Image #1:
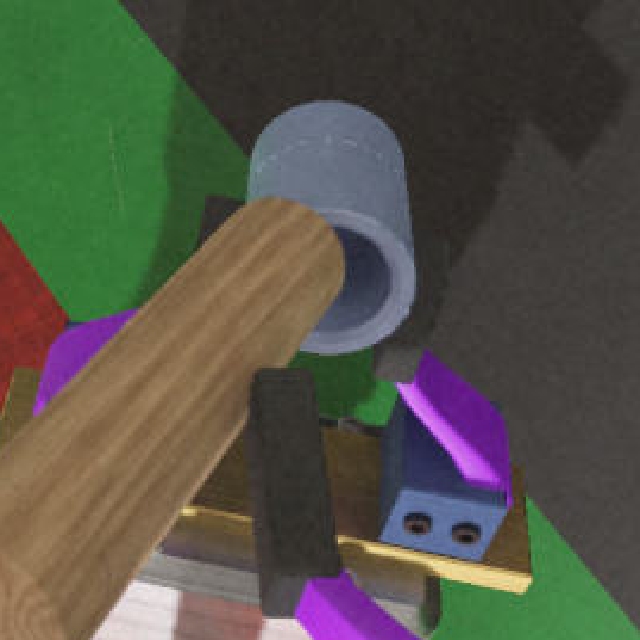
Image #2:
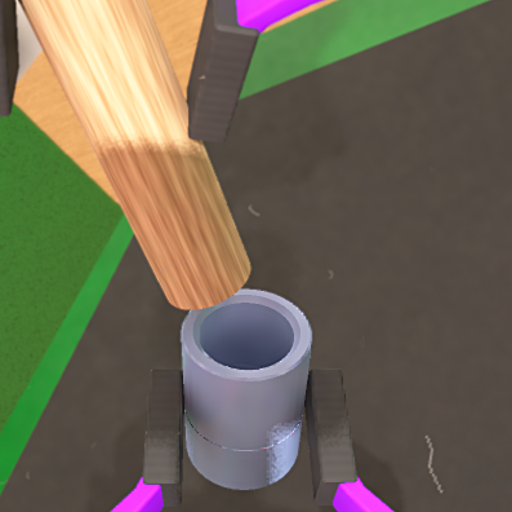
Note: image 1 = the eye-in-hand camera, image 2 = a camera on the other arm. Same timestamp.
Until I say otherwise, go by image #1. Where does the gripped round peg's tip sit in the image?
[282, 257]
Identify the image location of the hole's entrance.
[325, 285]
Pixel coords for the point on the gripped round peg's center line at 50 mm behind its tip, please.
[101, 472]
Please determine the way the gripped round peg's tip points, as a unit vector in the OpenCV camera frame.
[0.47, -0.36, 0.80]
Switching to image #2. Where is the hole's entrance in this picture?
[246, 330]
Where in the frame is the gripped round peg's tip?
[207, 279]
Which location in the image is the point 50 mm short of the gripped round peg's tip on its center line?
[92, 19]
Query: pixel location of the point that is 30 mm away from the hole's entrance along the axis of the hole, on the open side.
[251, 191]
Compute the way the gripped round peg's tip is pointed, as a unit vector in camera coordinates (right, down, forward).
[0.33, 0.77, 0.54]
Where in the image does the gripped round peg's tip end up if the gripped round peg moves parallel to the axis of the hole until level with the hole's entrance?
[208, 304]
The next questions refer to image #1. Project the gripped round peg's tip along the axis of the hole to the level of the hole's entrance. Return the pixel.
[284, 231]
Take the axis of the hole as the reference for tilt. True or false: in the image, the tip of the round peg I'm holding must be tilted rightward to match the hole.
False
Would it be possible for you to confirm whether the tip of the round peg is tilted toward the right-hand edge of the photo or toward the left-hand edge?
It is tilted toward the right-hand edge.
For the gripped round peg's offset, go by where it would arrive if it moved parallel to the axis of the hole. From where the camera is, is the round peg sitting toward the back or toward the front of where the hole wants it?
front
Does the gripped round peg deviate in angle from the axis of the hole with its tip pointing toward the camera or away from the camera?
Away
